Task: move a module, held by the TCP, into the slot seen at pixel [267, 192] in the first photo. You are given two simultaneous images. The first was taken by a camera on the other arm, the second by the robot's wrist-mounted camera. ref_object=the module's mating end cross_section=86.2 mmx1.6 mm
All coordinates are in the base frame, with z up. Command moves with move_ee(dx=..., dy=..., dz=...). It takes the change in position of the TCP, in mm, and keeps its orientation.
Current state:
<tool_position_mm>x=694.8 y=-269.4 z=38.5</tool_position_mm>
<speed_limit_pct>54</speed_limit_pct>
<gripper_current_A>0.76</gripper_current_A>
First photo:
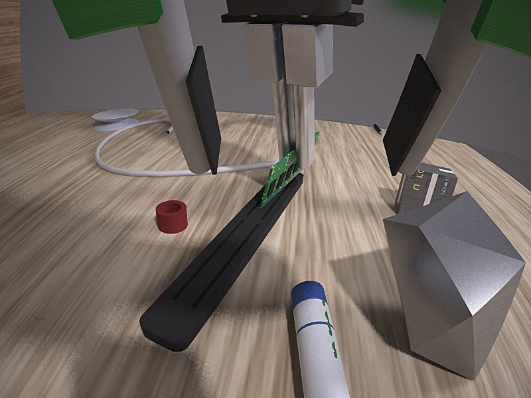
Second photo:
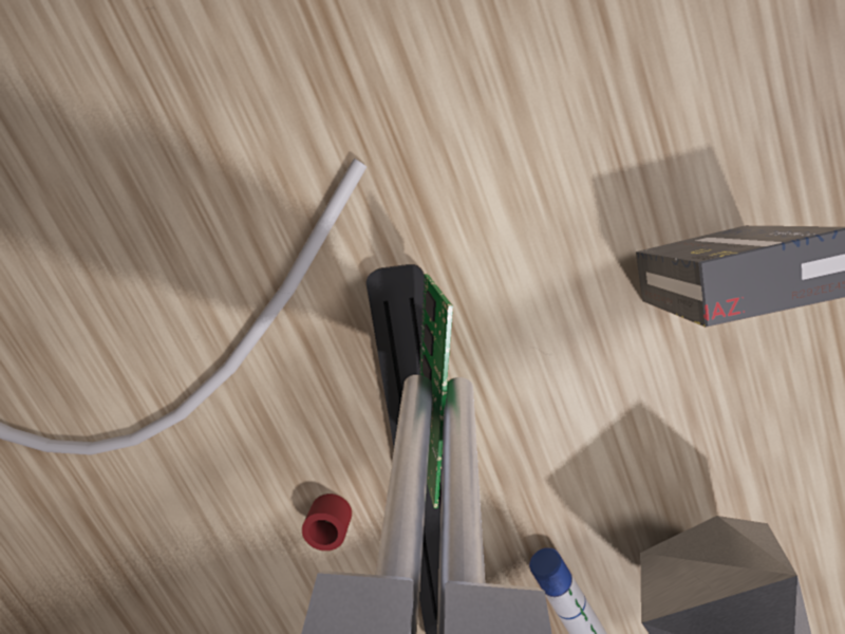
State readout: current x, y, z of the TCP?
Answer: x=694.8 y=-269.4 z=38.5
